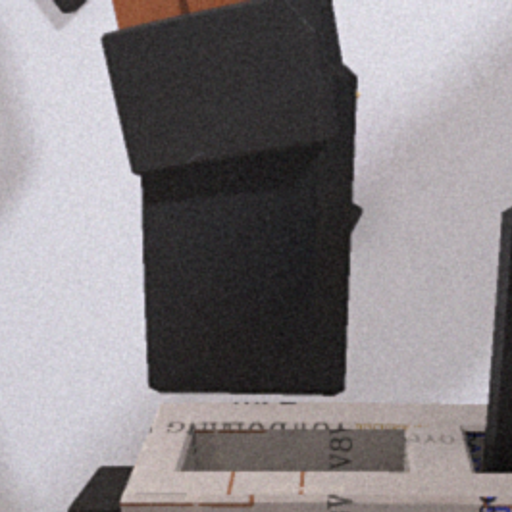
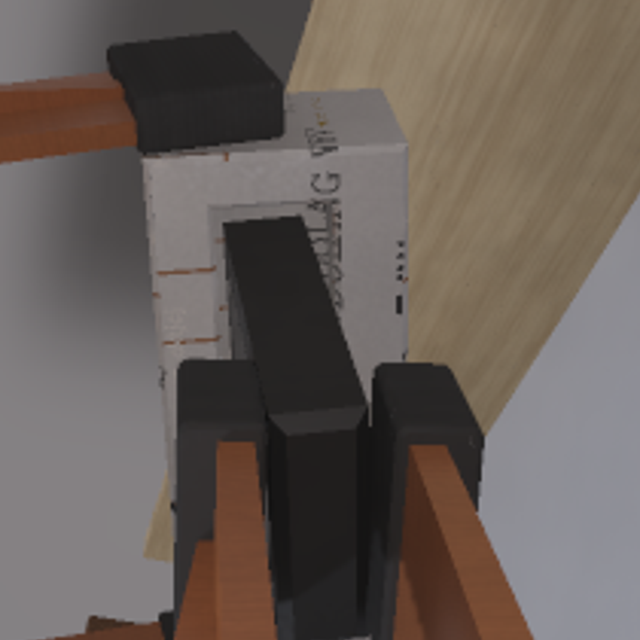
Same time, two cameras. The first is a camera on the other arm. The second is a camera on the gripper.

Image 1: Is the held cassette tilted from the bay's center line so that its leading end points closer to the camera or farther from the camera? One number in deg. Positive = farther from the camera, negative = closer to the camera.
-3

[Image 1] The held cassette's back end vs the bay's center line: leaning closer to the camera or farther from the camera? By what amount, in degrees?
3° farther

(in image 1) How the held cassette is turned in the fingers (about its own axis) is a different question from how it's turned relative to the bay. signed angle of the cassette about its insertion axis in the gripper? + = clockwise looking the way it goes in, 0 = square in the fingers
-5°

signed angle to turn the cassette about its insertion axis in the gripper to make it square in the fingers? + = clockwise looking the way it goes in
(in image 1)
+5°

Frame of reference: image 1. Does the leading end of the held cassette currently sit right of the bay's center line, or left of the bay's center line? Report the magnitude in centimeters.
0.6 cm left

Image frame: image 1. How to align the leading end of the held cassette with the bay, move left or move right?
Right

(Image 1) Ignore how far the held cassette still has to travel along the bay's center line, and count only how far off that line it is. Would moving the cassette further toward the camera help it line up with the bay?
No

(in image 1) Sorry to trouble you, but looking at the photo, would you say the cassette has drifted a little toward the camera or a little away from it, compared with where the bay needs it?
toward

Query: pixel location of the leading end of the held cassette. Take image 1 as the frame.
[248, 386]

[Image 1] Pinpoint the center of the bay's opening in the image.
[296, 445]

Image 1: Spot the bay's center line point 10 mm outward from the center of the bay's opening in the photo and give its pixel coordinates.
[295, 379]

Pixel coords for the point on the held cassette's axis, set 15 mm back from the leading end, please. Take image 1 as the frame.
[248, 276]

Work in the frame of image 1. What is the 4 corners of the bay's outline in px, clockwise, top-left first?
[194, 424], [405, 425], [410, 469], [179, 468]

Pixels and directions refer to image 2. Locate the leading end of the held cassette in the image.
[266, 317]

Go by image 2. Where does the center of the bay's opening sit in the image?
[278, 327]

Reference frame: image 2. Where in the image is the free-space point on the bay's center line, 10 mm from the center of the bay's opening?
[285, 366]

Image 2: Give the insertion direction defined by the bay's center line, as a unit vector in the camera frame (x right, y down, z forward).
[-0.01, -0.54, 0.84]

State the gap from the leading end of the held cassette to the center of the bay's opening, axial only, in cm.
1.0

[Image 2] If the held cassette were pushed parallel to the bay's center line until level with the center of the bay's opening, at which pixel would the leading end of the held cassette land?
[260, 281]

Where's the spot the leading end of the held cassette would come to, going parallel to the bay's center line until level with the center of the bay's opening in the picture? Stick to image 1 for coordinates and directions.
[251, 451]
